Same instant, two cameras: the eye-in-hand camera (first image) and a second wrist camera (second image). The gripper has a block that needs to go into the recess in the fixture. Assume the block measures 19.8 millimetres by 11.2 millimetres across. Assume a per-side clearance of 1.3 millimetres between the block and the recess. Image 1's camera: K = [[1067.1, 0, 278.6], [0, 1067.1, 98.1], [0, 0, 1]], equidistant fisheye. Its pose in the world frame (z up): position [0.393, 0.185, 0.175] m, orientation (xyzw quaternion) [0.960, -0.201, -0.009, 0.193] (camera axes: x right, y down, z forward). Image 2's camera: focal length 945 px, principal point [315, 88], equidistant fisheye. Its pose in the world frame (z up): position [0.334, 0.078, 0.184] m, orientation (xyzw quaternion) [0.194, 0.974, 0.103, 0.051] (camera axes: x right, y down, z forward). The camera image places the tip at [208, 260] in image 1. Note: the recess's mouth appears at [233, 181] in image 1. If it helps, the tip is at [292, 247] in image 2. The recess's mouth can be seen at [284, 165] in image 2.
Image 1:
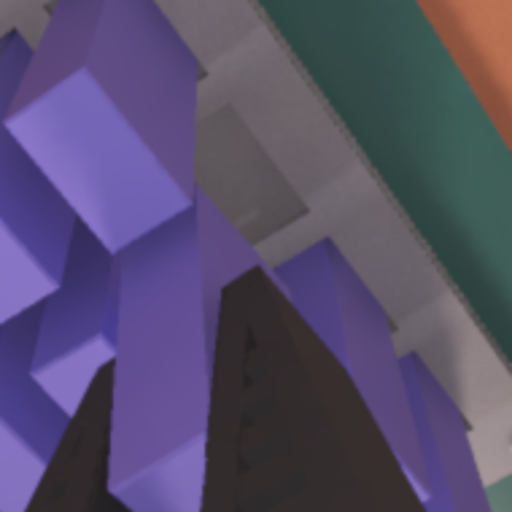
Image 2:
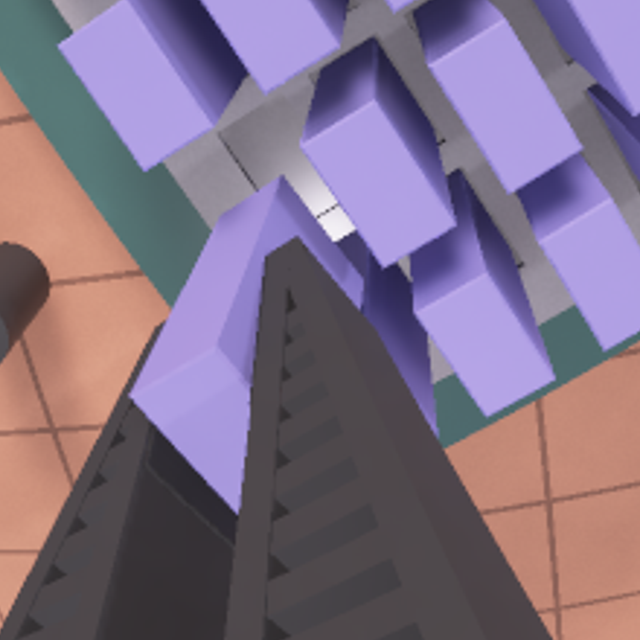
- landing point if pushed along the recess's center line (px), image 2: [306, 184]
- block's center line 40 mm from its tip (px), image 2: [248, 397]
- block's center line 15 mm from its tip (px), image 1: [213, 323]
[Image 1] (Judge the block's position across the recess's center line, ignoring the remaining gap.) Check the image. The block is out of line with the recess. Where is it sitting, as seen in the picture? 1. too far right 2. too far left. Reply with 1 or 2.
2
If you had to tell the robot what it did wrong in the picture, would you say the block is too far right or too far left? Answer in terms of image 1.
I'd say it's too far left.
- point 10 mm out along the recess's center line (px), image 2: [279, 184]
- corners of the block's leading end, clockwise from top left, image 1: [124, 230], [195, 180], [289, 288], [221, 334]
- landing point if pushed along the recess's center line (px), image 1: [208, 162]
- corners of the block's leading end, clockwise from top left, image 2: [221, 214], [282, 173], [364, 279], [302, 316]
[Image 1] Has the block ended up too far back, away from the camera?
No
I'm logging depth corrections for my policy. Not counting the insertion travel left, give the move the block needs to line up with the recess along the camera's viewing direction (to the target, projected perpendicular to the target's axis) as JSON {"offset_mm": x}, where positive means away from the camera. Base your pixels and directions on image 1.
{"offset_mm": 3.2}
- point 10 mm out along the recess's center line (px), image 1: [235, 212]
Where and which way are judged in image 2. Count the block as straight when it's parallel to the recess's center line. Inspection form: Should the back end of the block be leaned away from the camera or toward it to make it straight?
The back end should be leaned 2.0° toward the camera.
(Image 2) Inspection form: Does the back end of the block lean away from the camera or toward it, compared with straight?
The back end leans 2.0° away from the camera.
